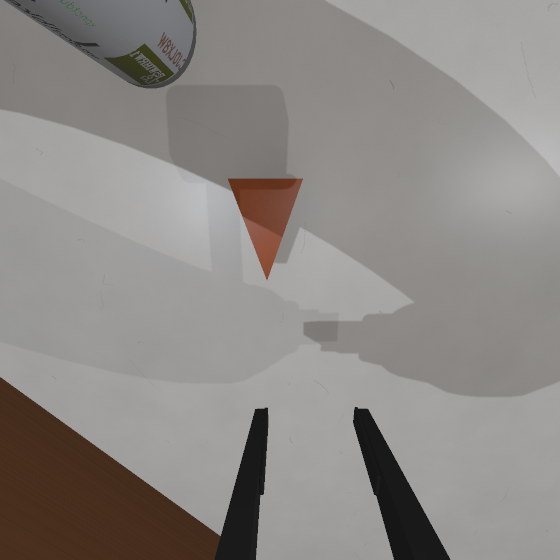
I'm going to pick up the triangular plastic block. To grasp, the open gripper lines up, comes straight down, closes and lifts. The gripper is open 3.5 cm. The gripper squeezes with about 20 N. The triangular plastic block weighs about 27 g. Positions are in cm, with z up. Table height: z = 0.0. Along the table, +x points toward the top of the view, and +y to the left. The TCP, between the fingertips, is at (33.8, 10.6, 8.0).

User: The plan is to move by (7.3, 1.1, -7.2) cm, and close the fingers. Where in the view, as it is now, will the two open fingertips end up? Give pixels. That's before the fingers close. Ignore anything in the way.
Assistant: (254, 215) and (315, 214)

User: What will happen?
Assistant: A finger hits the triangular plastic block on the way in.

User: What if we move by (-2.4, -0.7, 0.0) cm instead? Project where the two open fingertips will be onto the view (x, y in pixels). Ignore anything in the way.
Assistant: (284, 456) and (363, 457)

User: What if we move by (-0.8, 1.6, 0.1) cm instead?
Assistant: (231, 431) and (315, 431)
